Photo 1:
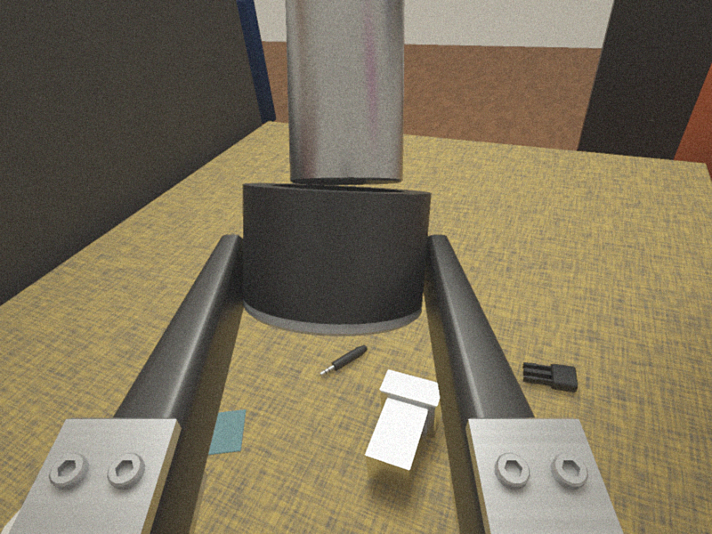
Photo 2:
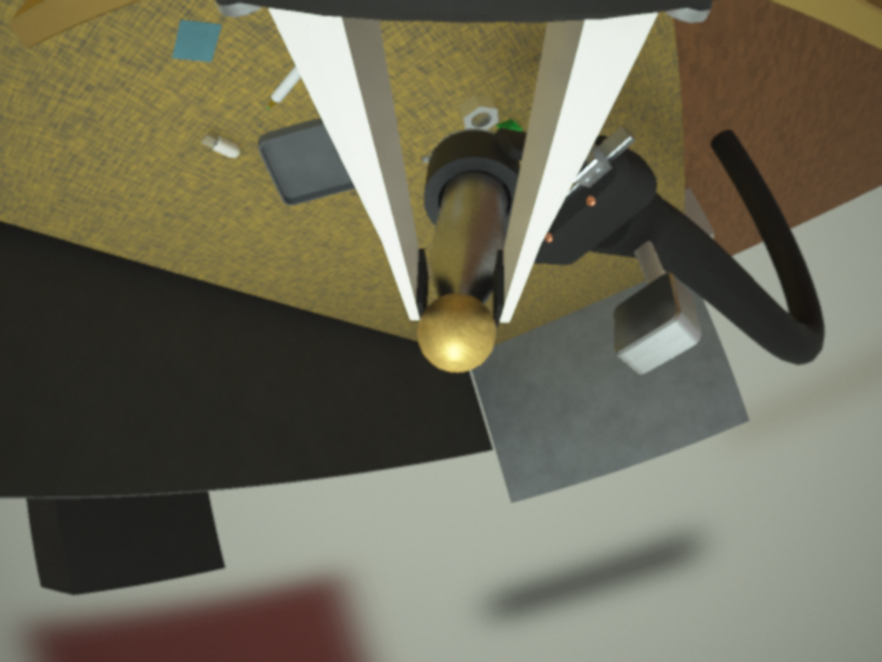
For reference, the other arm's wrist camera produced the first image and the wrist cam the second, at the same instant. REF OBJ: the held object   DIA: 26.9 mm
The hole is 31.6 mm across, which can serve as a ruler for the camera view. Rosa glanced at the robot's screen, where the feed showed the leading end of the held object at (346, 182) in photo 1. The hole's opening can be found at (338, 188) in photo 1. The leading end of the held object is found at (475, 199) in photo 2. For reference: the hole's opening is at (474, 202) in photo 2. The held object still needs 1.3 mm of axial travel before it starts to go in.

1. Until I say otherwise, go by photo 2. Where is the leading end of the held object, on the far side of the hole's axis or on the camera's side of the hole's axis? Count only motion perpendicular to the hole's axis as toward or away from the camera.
camera's side

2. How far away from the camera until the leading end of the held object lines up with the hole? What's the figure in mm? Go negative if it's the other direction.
2.4

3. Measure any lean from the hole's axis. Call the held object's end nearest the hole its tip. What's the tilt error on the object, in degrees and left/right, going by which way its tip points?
5° right
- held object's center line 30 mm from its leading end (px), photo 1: (345, 50)
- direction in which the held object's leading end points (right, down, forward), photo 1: [0.01, 0.99, 0.14]
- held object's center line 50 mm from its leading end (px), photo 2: (464, 280)
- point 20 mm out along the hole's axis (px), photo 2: (475, 230)
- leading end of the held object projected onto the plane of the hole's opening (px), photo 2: (475, 197)
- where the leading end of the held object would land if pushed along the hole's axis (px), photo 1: (346, 188)

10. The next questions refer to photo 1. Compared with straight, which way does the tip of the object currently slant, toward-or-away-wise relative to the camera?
Toward the camera

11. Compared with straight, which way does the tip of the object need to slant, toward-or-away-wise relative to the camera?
Away from the camera

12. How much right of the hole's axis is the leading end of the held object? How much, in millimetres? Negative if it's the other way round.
2.0

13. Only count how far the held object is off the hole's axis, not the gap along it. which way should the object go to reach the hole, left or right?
left
